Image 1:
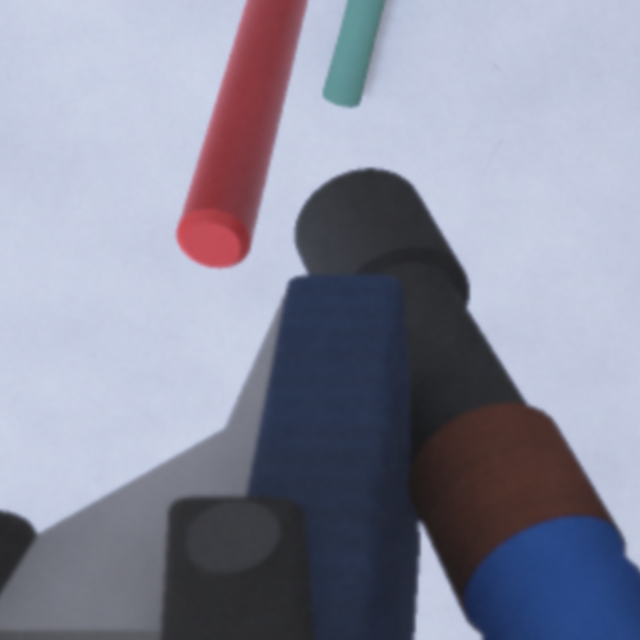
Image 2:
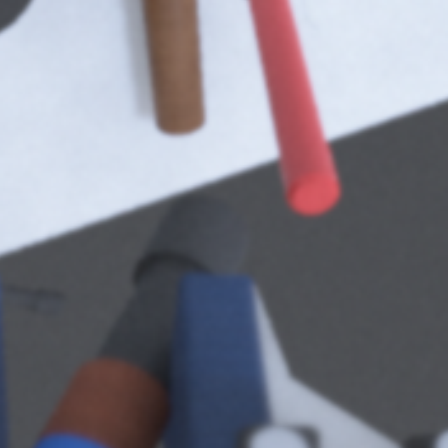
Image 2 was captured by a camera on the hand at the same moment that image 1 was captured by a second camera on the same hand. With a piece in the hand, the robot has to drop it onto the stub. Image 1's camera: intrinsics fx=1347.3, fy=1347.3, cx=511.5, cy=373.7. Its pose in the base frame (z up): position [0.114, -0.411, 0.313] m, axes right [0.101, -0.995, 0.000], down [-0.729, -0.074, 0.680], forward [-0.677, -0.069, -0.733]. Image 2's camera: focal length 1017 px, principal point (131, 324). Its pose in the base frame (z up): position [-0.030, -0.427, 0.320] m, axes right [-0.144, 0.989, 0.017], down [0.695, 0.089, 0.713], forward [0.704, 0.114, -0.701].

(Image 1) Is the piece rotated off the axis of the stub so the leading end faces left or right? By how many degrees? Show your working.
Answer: Leading end at (358, 224)
30 mm back along its center line: (492, 477)
If it were straight, that would be at (320, 503)
The difference has a component of 162.6 px right
At about 15.34 px/mm, that's 162.6 / 15.34 = 10.6 mm
Its rear end leans asin(10.6 / 30) = 21° that way, so its leading end points left
Final answer: left, 21 degrees
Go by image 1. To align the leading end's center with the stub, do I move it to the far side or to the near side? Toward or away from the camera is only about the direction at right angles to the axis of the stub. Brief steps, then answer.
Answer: Image 1: leading end at (358, 224), stub at (212, 245)
Image 2: leading end at (207, 229), stub at (313, 197)
Let g be the gap along the axis, d the offset away from image 1's camera, and s the offset to the right in image 1
s ≈ 11.2 mm
In image 1 it looks -4.8 mm out along the axis: 0.63 g + 0.77 d - 0.06 s = -4.8
In image 2 it looks 0.7 mm out along the axis: 0.64 g - 0.63 d - 0.44 s = 0.7
Solving: g = 1.9 mm, d = -7.0 mm
Final answer: far side
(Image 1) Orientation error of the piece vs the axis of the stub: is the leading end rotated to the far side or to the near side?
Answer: far side
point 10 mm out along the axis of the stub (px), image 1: (191, 323)
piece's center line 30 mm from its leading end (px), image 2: (117, 405)
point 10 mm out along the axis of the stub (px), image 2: (326, 252)
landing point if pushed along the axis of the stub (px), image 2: (205, 219)
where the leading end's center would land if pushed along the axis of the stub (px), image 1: (361, 209)
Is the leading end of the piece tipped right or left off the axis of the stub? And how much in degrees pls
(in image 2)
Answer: right, 21 degrees
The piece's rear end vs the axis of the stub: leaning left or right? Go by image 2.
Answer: left
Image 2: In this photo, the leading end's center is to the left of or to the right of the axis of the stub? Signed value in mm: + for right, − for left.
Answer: -13.2
